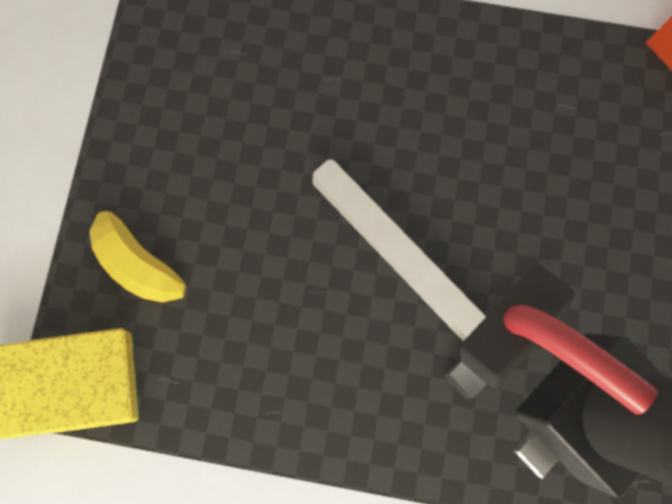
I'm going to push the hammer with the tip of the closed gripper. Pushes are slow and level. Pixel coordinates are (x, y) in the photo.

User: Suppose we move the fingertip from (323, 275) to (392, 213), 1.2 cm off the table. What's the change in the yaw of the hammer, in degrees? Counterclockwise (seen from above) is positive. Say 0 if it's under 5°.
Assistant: -16
